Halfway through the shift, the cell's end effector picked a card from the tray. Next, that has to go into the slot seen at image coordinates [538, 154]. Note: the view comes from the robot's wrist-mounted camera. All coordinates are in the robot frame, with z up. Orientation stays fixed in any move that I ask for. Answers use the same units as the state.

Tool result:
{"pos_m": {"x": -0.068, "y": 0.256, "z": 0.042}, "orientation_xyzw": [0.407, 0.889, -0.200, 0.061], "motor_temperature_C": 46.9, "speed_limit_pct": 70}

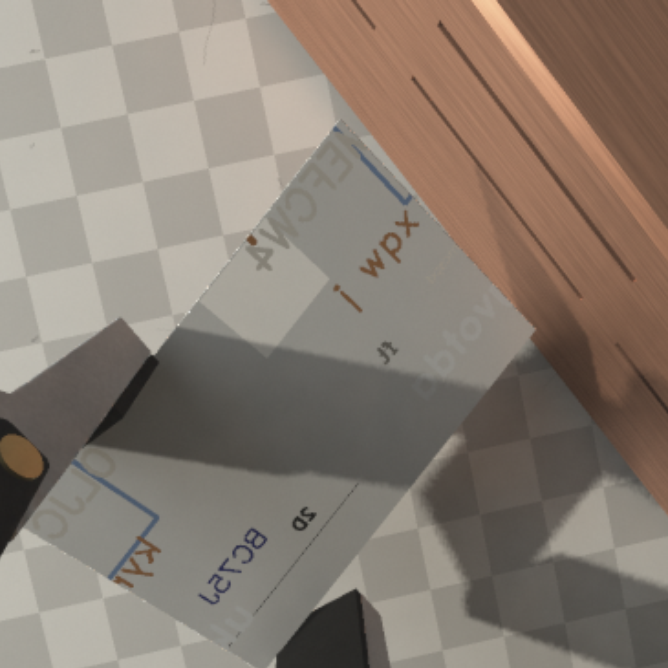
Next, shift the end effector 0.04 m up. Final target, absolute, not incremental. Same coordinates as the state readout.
{"x": -0.068, "y": 0.256, "z": 0.082}
